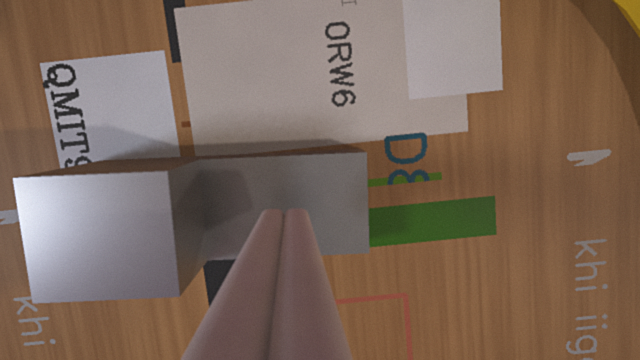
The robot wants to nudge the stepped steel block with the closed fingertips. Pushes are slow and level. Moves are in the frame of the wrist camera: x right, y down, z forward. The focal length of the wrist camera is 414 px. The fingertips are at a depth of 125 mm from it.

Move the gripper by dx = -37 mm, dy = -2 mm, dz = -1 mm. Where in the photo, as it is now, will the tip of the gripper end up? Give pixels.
(163, 219)

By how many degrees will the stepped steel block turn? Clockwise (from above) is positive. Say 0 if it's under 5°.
0

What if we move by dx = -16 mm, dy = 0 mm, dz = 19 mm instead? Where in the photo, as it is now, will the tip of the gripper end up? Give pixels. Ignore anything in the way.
(245, 220)

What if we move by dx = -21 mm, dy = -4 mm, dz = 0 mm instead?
(215, 214)

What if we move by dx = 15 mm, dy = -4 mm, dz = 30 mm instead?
(332, 208)
